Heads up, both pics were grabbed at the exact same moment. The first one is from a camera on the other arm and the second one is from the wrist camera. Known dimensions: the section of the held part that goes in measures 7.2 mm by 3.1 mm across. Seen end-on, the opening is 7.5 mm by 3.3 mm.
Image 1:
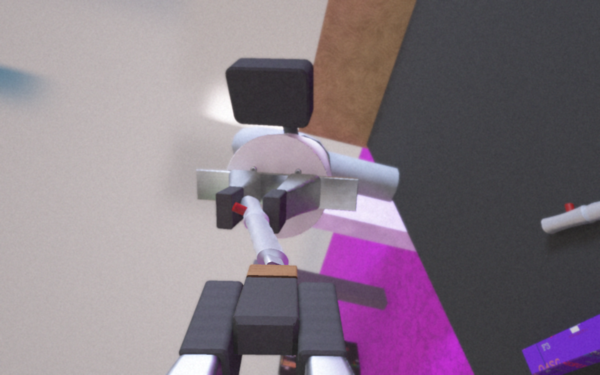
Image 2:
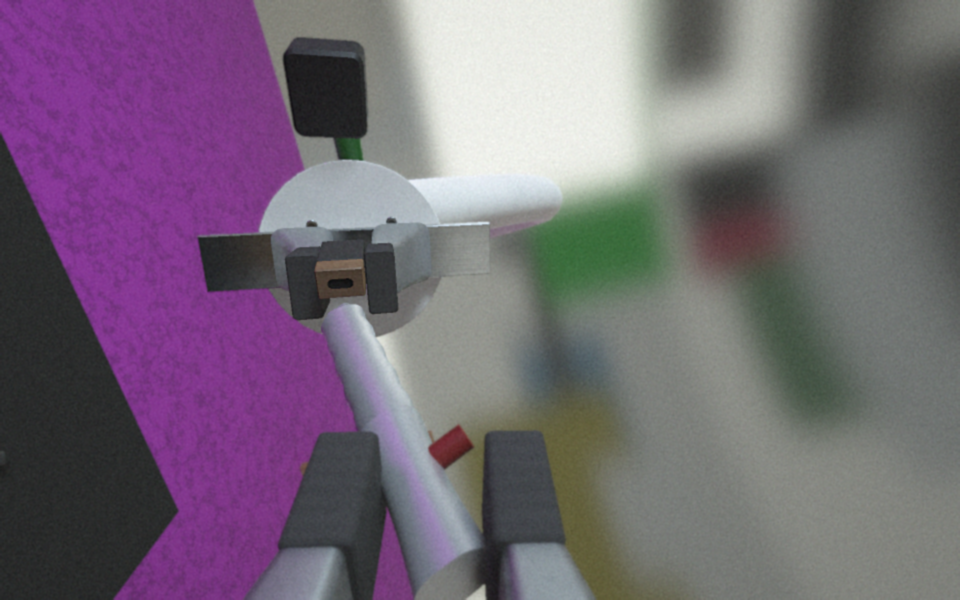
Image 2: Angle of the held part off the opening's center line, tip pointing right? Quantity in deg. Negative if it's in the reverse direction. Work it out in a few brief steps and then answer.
Tip at (338, 311)
50 mm back along its center line: (393, 436)
If it were straight, that would be at (321, 451)
The difference has a component of 70.4 px right
At about 5.66 px/mm, that's 70.4 / 5.66 = 12.4 mm
Its tail end leans asin(12.4 / 50) = 14° that way, so its tip points left
Final answer: -14

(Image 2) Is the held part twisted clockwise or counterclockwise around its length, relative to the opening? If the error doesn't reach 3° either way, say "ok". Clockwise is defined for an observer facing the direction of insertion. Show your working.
Across its tip, its midline runs from (327, 319) to (349, 304)
Matched to the opening, that would run from (325, 314) to (351, 309)
So it's rolled about 26° counterclockwise
Final answer: Counterclockwise

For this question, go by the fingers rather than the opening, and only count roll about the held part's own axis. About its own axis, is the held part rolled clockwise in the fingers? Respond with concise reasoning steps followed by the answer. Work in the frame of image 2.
Across its tip, its midline runs from (327, 319) to (349, 304)
Square in the fingers, that would run from (325, 314) to (351, 309)
So it's rolled about 26° counterclockwise
Final answer: No

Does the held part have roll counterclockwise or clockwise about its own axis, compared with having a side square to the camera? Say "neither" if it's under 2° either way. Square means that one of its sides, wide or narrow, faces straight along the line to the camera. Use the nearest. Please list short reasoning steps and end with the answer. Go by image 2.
Across its tip, its midline runs from (327, 319) to (349, 304)
Square to the camera, that would run from (325, 317) to (351, 306)
So it's rolled about 13° counterclockwise
Final answer: Counterclockwise

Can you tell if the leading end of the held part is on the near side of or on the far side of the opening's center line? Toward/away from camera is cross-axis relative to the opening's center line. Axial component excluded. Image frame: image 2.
Far side

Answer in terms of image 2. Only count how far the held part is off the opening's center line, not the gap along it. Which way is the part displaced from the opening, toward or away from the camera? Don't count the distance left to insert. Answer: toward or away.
away

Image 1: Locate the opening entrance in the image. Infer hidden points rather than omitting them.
(273, 279)

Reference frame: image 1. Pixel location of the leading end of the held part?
(276, 267)

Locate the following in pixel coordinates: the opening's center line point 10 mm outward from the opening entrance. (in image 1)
(275, 263)

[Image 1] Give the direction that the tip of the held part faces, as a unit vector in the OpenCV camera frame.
[0.28, 0.20, -0.94]

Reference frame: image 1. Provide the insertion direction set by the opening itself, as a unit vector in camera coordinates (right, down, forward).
[0.02, 0.20, -0.98]

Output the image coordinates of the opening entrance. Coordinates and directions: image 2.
(340, 283)

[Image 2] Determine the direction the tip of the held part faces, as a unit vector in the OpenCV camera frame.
[-0.45, -0.44, 0.78]

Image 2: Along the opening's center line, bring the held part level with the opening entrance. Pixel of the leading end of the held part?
(341, 291)

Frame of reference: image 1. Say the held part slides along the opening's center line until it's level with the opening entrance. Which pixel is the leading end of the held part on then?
(273, 287)

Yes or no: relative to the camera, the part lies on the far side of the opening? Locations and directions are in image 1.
Yes

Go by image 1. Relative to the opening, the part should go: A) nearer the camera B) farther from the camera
A
